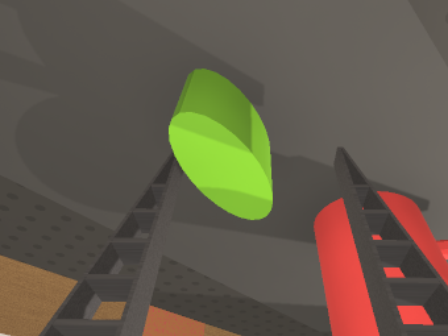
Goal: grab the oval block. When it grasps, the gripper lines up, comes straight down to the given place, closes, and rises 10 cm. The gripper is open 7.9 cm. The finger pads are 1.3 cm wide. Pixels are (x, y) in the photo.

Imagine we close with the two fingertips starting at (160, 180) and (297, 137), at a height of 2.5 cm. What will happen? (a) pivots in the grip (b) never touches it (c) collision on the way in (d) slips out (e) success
e
